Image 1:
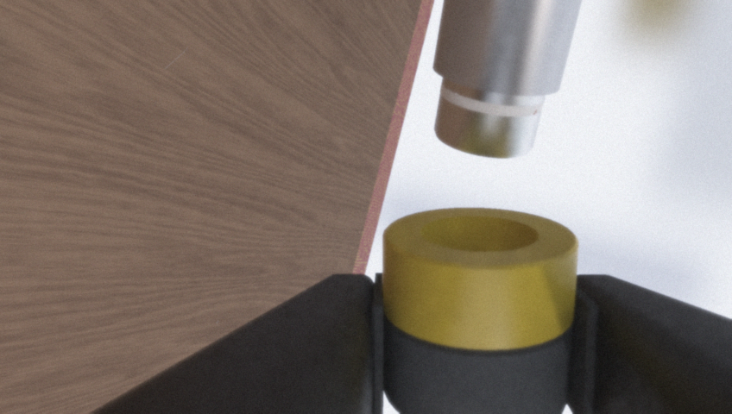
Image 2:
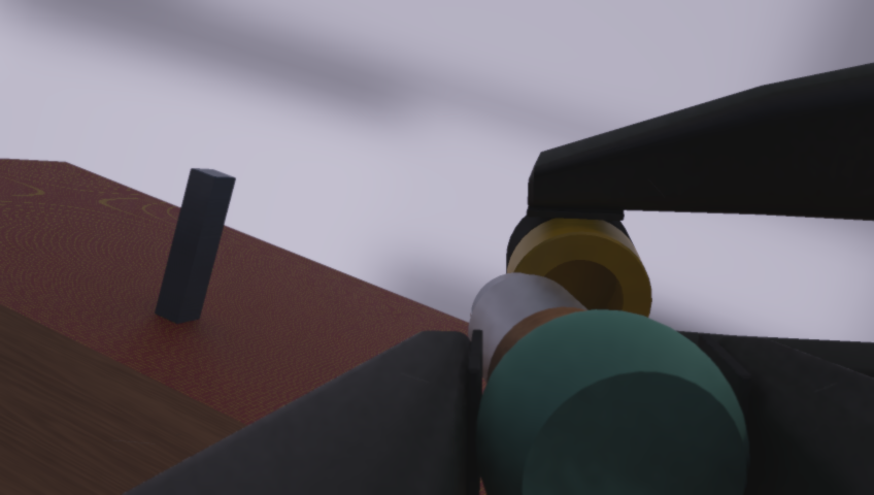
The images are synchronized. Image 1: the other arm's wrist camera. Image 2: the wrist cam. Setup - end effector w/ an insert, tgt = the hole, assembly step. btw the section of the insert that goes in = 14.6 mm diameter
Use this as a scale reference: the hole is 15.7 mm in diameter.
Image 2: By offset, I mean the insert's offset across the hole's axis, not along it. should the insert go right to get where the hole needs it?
yes
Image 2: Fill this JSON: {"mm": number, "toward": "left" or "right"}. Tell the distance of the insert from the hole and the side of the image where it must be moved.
{"mm": 11, "toward": "right"}
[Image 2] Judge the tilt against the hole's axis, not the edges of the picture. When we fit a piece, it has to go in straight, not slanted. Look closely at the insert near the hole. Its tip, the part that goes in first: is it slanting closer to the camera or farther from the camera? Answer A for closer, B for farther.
B
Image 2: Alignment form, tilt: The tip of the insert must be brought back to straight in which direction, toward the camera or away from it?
The tip must be brought back 6.3° toward the camera.
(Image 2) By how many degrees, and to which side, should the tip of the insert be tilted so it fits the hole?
11.3° to the right
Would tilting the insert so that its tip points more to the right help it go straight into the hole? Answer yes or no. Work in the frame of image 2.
yes
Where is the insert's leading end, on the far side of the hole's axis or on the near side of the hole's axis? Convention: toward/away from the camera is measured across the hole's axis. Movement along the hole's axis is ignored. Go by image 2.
near side
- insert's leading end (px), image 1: [482, 140]
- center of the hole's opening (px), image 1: [478, 232]
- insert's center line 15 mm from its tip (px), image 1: [503, 37]
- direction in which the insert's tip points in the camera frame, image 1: [-0.12, 0.89, 0.44]
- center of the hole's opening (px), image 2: [579, 301]
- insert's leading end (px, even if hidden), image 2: [513, 314]
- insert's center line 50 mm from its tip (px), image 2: [604, 439]
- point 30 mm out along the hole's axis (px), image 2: [598, 381]
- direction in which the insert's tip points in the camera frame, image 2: [-0.10, -0.18, 0.98]
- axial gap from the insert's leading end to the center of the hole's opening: 10 mm
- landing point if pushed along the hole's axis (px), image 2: [512, 291]
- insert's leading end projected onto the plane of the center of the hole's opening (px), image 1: [480, 208]
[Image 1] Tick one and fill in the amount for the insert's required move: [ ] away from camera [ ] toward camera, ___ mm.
Toward camera, 12 mm
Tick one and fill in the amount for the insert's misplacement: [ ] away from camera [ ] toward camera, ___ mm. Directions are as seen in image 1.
Away from camera, 12 mm
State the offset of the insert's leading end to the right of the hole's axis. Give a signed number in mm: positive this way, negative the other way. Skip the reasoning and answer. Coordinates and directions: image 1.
0
